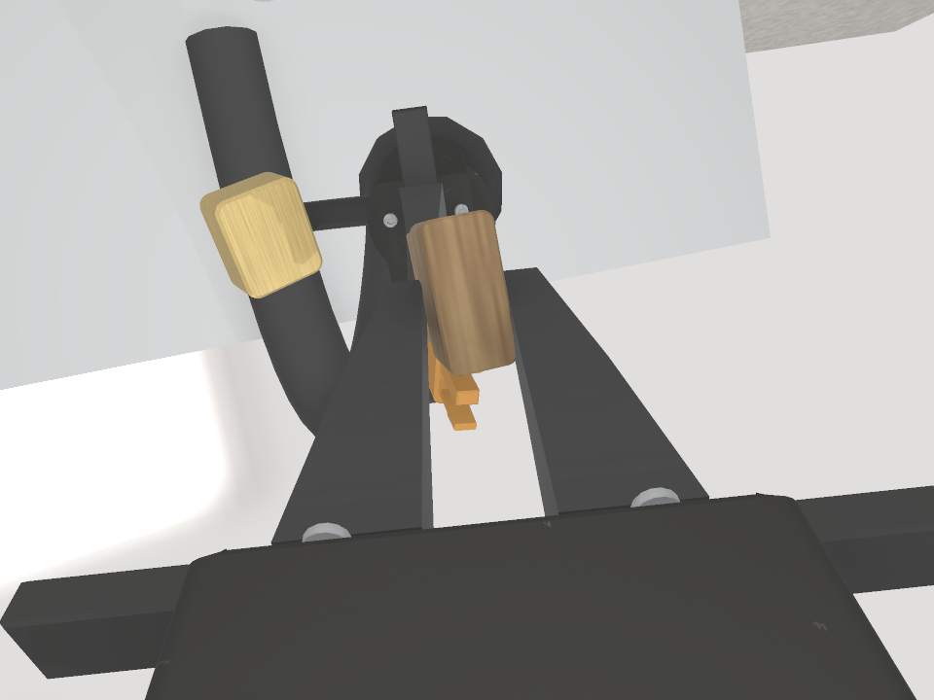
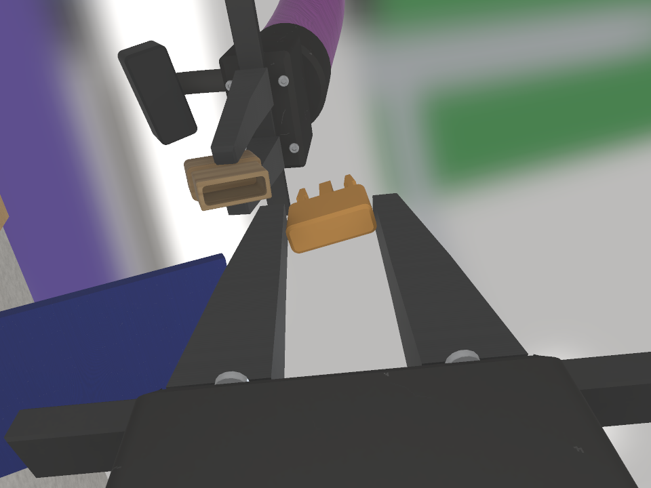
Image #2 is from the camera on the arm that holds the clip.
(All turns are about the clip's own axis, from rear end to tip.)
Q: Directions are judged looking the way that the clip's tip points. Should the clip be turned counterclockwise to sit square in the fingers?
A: No
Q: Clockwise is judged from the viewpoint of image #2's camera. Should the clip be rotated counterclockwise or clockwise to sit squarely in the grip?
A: Clockwise
